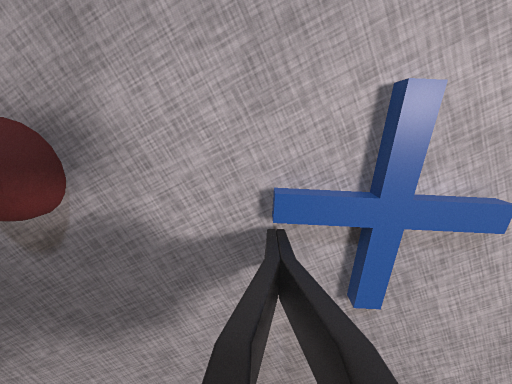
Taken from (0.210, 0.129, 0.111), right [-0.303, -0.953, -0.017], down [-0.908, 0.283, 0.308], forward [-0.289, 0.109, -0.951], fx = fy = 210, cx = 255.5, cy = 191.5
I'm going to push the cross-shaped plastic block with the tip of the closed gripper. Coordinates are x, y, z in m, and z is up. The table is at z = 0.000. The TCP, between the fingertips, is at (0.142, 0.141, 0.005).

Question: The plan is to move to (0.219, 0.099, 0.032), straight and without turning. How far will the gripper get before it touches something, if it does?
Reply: About 0.007 m

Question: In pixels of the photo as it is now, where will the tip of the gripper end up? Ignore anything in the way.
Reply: (341, 65)

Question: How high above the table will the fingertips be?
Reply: 0.032 m
